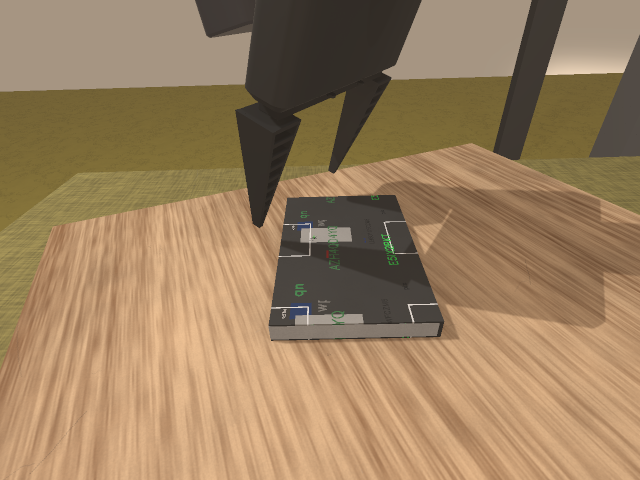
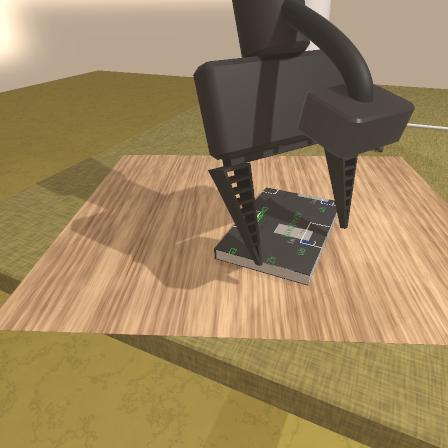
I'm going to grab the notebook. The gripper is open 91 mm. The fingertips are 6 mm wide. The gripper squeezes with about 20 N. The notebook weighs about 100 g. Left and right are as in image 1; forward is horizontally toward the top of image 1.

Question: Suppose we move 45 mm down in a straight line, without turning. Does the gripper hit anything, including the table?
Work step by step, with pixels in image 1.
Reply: Path of the gripper's tip: [299, 194] to [302, 244]
Height above the table: 24 mm to -21 mm
After 24 mm, a finger hits the table at [335, 198].
Answer: Yes.
